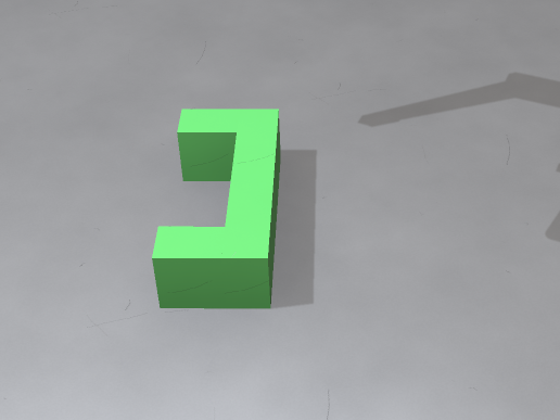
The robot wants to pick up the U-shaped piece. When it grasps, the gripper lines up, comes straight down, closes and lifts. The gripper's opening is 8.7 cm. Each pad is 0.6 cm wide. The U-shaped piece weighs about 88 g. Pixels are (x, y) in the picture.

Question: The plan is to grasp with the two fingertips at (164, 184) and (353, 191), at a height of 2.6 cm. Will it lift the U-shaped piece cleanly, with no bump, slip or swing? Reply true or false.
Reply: true
